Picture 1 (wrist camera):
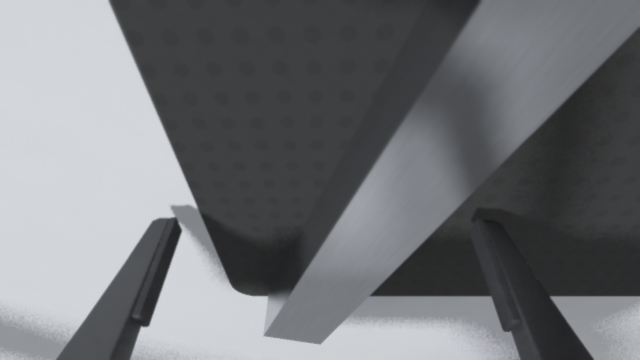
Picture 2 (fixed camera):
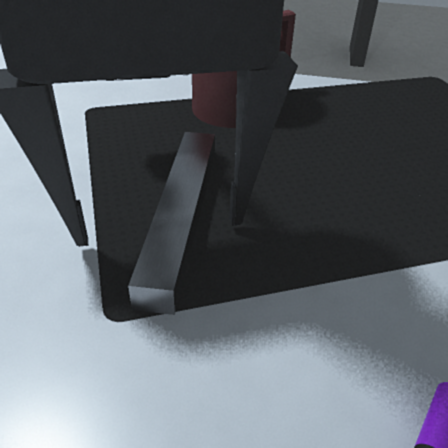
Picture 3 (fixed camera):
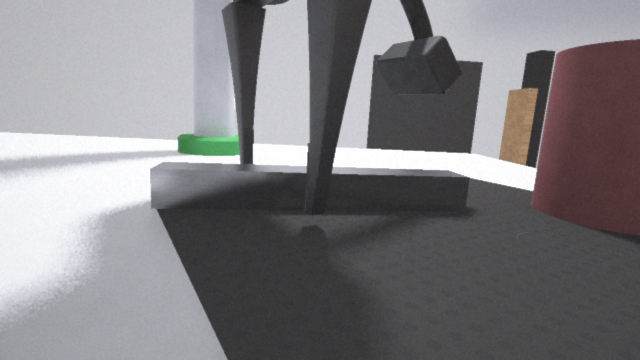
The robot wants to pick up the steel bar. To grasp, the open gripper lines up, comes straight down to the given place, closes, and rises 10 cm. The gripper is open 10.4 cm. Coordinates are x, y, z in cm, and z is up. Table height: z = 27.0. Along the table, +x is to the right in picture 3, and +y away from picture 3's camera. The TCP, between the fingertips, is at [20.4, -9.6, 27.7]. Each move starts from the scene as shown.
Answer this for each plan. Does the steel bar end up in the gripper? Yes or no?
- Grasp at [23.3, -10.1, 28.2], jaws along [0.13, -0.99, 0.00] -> Yes
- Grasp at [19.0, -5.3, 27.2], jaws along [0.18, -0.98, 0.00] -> No
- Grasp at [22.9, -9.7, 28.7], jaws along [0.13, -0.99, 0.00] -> Yes
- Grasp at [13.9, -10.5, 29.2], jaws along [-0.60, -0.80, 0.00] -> No
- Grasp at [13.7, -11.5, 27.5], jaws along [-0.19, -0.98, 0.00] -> No
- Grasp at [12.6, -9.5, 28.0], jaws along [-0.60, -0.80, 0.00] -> No
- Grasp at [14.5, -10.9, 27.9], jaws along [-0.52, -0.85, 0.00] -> No
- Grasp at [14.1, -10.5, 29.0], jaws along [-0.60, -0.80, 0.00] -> No
